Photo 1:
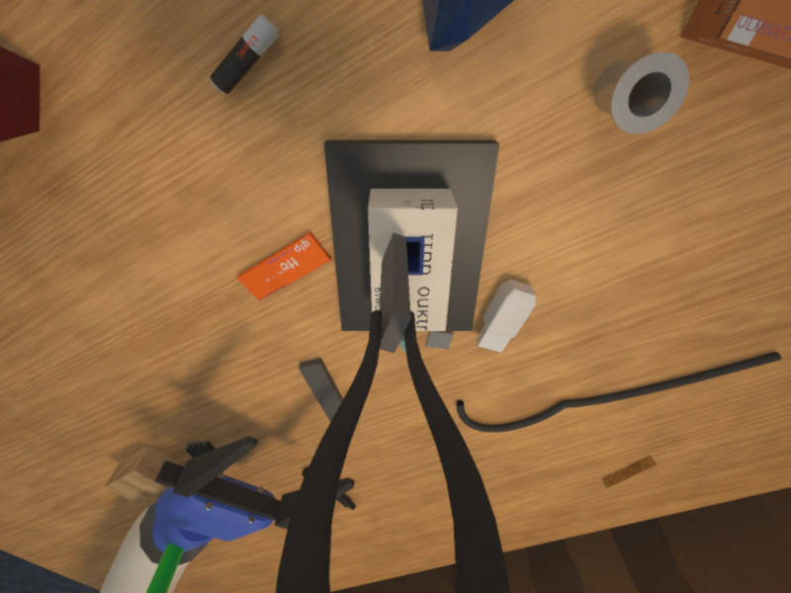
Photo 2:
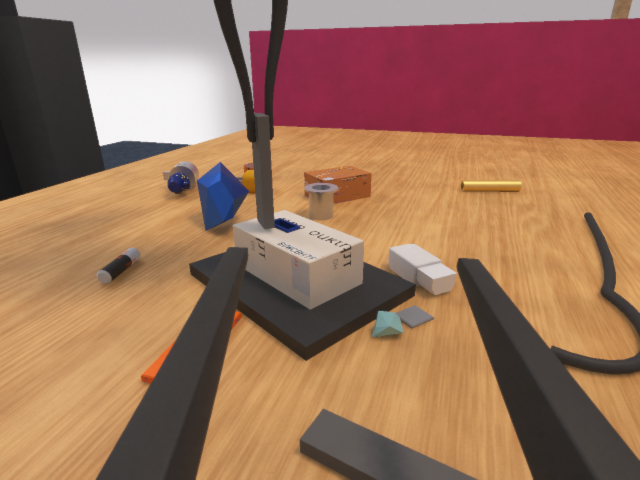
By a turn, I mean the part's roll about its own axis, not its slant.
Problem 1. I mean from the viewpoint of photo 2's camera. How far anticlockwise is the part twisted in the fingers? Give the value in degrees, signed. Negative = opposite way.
-20
